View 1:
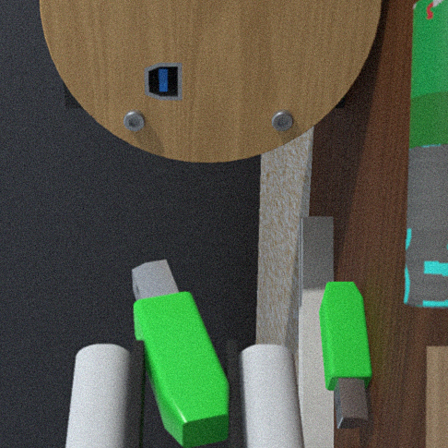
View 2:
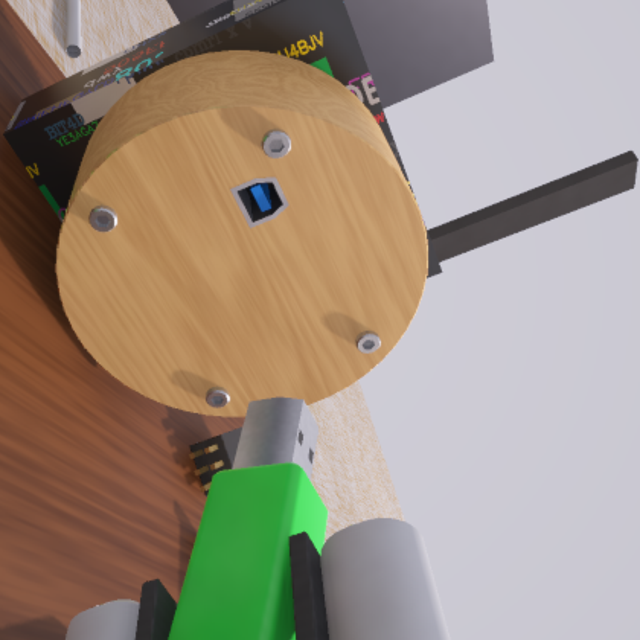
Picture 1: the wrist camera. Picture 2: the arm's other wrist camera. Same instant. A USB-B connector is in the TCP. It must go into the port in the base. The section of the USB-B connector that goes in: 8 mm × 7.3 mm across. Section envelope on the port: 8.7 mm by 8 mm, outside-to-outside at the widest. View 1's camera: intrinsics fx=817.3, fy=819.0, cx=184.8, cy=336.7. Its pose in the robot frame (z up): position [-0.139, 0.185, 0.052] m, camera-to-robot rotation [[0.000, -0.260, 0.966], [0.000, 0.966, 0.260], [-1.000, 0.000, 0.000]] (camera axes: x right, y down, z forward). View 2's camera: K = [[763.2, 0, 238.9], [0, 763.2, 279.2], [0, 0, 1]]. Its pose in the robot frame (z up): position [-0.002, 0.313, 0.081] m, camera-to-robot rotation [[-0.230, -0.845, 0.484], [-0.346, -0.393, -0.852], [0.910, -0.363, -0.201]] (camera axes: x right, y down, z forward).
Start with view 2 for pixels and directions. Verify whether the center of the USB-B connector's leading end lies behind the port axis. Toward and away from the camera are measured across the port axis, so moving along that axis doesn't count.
no
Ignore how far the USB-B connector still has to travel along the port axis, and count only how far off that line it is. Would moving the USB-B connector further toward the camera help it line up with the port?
No
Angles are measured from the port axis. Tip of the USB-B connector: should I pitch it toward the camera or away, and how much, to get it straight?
Away, 4°
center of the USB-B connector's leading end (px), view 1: [149, 276]
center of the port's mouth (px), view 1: [163, 81]
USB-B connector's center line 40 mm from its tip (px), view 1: [200, 416]
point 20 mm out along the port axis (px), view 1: [161, 118]
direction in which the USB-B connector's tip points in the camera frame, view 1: [-0.26, -0.67, 0.70]
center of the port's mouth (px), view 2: [261, 200]
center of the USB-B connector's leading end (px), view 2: [286, 416]
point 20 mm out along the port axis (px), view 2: [267, 247]
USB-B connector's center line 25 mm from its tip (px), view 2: [251, 590]
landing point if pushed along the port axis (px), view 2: [255, 171]
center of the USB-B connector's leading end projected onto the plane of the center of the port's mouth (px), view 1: [157, 104]
